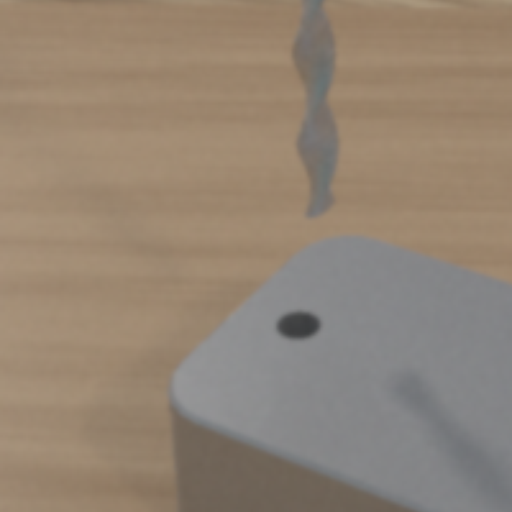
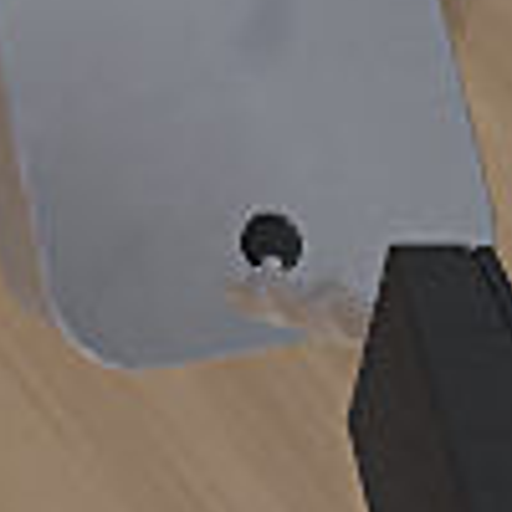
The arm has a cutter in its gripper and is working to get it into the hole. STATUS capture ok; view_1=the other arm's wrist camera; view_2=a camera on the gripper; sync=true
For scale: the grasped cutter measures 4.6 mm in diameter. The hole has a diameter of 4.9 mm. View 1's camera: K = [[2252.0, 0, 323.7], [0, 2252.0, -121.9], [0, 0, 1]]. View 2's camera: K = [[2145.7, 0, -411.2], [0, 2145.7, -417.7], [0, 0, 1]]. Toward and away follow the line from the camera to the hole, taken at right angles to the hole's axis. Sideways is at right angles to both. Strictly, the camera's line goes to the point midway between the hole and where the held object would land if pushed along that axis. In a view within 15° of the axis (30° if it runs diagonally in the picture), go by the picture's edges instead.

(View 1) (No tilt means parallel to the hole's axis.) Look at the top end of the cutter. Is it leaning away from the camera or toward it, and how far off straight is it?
Toward the camera, 3 degrees

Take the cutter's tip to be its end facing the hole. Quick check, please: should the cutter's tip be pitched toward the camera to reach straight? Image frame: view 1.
Yes

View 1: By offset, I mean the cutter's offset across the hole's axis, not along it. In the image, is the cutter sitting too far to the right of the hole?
Yes

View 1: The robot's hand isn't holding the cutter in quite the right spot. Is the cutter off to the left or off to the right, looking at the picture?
It's off to the right.

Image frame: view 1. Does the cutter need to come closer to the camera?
Yes.

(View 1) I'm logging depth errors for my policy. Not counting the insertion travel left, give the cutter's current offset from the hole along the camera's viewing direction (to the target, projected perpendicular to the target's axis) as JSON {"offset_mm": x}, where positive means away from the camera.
{"offset_mm": 5.1}
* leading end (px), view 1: (319, 207)
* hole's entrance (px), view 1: (298, 325)
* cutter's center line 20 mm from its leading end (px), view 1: (313, 52)
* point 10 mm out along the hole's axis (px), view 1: (294, 249)
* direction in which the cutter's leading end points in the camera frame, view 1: [0.03, 0.88, 0.48]
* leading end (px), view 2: (246, 282)
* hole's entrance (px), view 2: (271, 243)
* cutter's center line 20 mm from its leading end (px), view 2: (350, 312)
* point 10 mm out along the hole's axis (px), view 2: (314, 259)
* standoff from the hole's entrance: 11.7 mm
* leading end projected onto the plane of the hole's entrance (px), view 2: (200, 263)
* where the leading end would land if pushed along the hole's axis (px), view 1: (324, 295)
